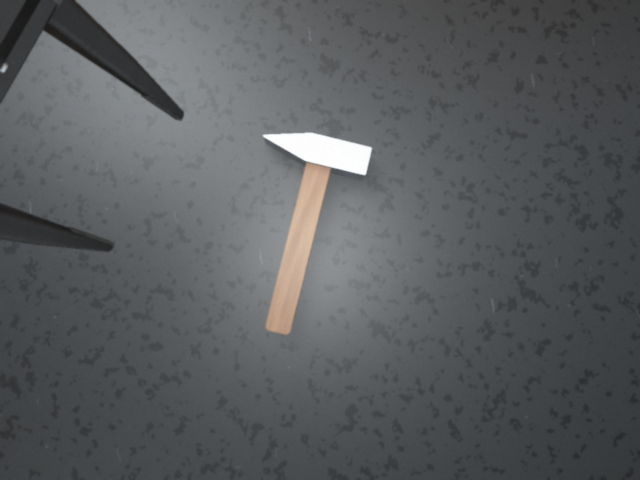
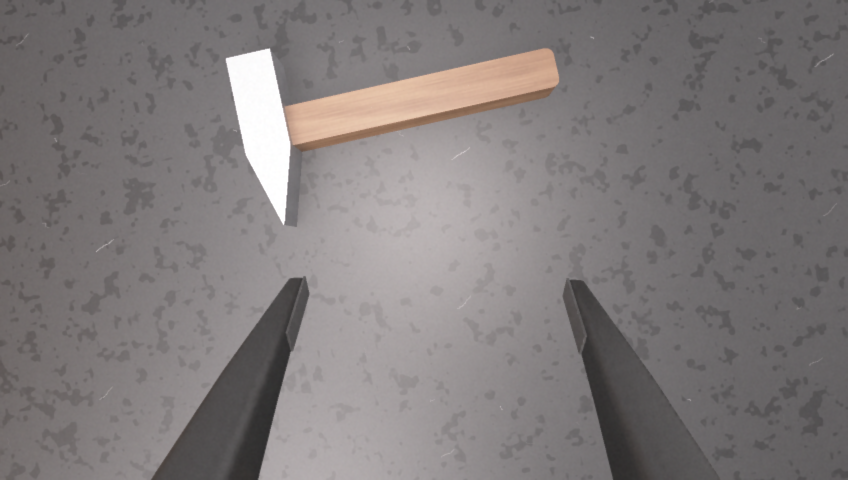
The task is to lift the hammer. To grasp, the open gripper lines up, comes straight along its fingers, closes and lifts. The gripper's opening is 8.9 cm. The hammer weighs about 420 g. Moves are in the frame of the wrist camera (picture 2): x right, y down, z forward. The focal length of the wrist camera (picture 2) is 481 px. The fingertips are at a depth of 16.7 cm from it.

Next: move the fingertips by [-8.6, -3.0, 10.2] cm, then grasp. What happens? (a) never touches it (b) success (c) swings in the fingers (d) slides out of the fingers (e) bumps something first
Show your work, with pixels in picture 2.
Open fingertips: [197, 214] and [356, 215]
Their height above the table: 2.3 cm
Way in: clear.
The fingers overlap it by 0.5 cm from their tips.
Width at the pads: 0.4 cm
Once gripped, the pads press on it about 25° from head-on.
Weight: about 420 g
Center of mass: [284, 125]
That's more twist than the pads can resist.
Answer: c
